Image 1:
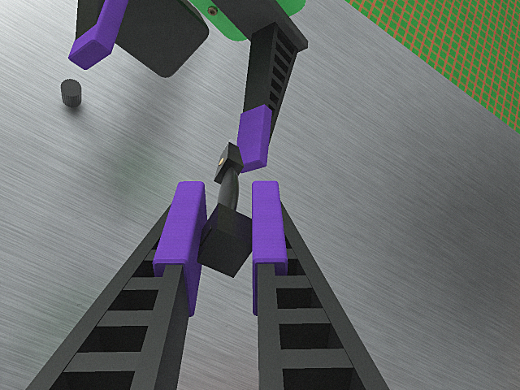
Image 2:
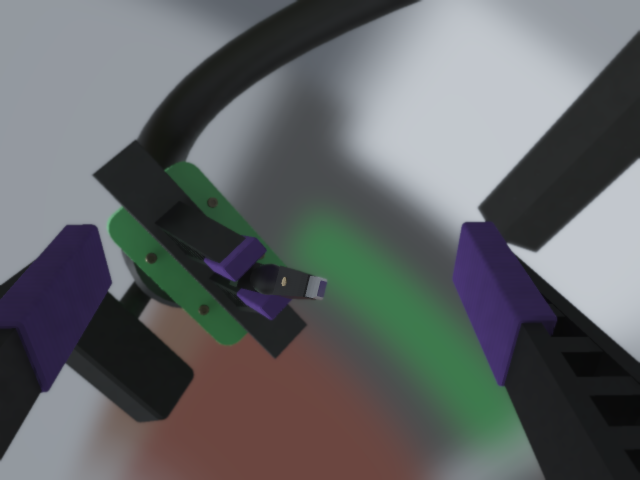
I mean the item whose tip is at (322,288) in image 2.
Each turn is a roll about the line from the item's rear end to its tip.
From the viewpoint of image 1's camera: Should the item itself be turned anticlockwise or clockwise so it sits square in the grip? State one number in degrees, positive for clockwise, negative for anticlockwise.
-31

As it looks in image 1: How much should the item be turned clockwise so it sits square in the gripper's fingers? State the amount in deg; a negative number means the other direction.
-31

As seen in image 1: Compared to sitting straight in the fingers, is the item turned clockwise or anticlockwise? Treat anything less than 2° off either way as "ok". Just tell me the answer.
Clockwise

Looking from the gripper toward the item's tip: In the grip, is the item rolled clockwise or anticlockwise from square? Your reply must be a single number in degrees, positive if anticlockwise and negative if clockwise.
-31
